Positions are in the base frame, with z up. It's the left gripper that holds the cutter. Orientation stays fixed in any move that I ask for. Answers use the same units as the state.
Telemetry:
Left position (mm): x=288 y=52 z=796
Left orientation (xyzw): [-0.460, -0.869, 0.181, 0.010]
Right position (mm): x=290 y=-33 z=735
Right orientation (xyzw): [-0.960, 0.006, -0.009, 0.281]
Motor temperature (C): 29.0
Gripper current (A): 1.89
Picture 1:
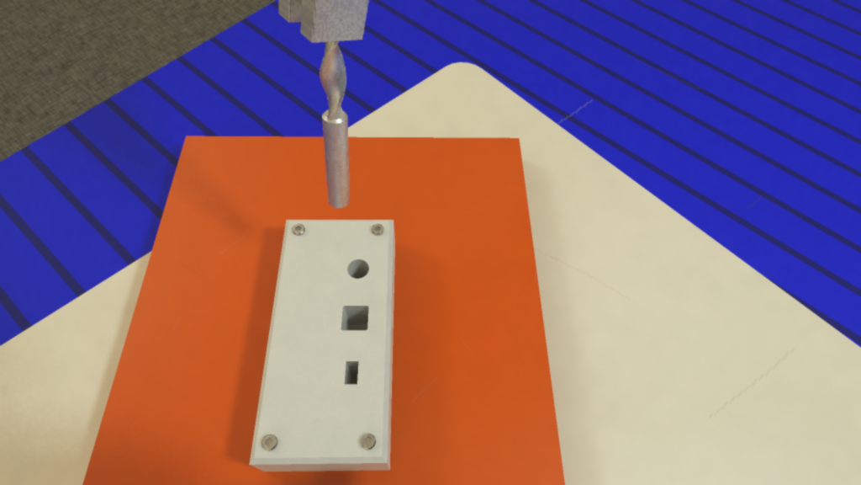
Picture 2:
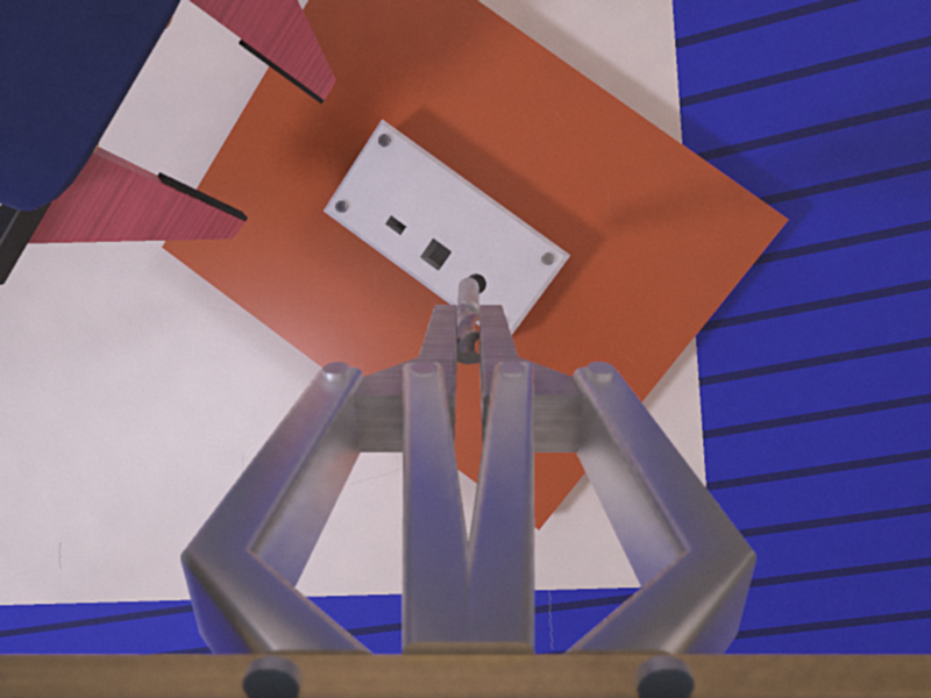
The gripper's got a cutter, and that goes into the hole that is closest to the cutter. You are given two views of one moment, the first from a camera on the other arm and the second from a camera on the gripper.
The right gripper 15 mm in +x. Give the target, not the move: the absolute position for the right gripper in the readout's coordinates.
x=305 y=-33 z=735

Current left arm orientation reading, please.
[-0.460, -0.869, 0.181, 0.010]
